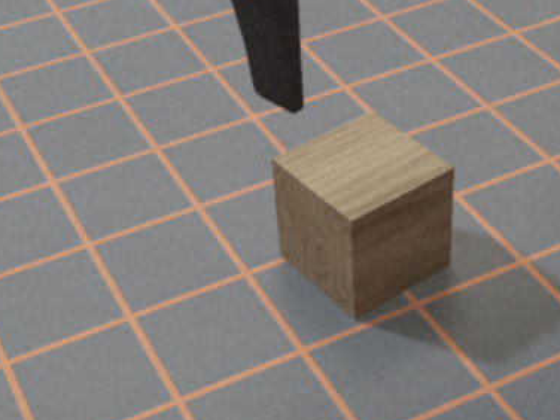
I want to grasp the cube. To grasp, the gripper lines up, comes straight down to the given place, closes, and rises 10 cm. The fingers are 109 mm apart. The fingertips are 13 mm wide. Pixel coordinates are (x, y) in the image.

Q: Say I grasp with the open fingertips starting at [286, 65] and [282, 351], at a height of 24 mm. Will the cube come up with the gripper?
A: No
